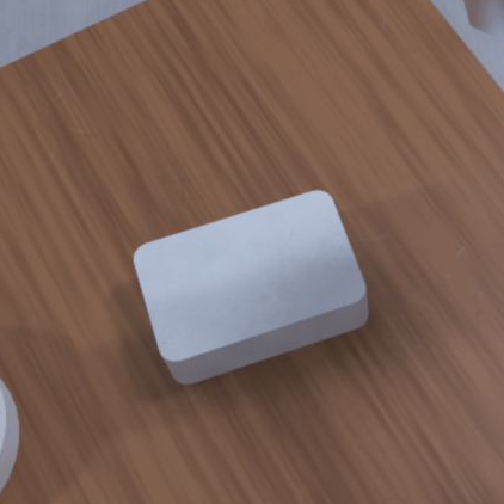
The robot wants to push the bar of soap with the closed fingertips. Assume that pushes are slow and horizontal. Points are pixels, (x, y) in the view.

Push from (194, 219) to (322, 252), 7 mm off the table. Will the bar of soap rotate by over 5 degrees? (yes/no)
yes
